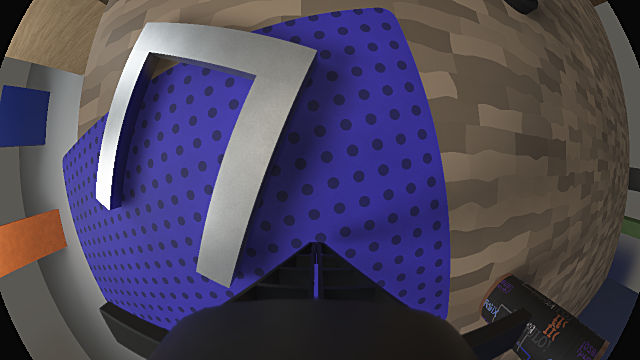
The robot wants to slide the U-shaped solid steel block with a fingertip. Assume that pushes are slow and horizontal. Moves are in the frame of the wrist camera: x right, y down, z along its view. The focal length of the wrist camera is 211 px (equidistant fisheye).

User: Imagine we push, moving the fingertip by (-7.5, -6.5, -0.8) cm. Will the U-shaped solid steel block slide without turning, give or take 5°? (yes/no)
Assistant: yes
